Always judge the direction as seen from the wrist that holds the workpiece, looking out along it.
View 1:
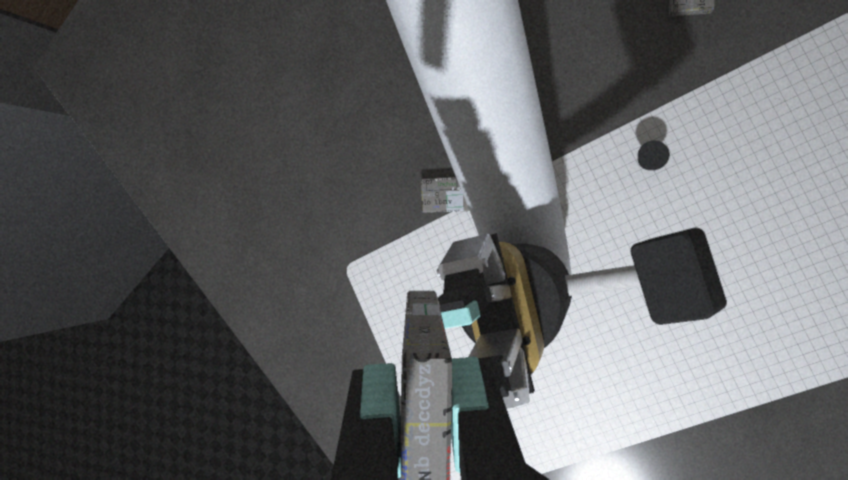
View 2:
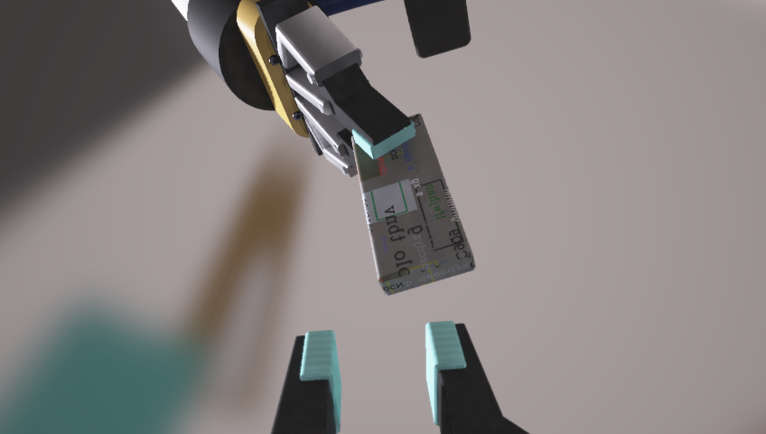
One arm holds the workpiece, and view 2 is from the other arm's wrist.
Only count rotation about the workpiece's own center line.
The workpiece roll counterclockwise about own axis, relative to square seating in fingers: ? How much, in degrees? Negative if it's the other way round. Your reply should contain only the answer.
-4.6
